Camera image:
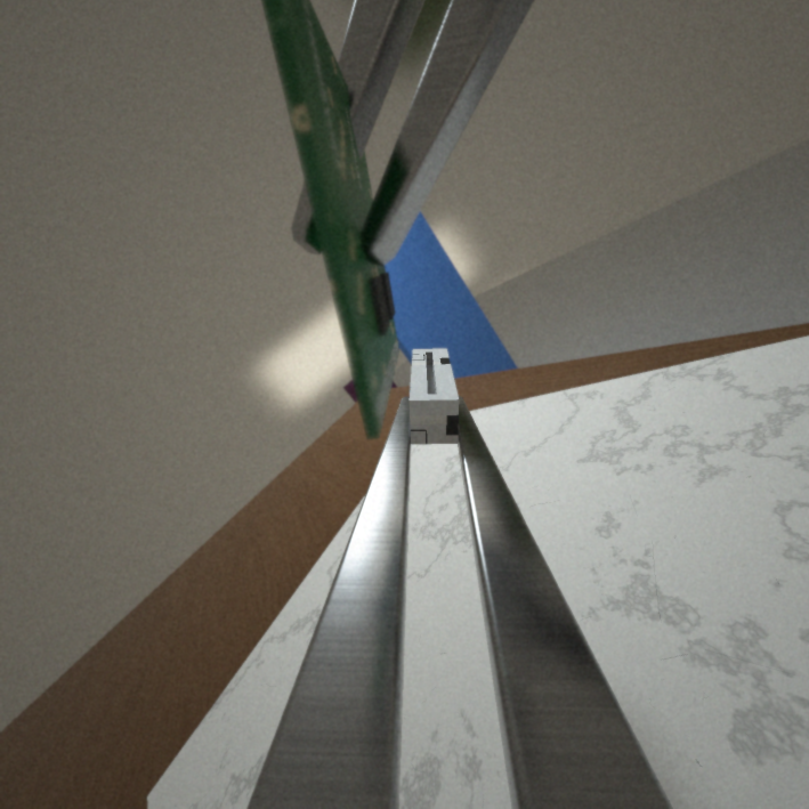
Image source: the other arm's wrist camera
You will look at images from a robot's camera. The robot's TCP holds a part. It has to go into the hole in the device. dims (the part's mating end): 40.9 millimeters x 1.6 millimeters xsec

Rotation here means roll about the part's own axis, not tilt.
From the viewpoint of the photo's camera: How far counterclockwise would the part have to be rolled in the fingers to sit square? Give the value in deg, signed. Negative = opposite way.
-32
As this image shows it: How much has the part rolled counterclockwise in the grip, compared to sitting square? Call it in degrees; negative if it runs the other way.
+32
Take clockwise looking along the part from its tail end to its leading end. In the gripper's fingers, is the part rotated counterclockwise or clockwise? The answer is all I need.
Counterclockwise
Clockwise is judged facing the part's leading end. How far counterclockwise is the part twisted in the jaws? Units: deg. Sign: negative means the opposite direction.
-32
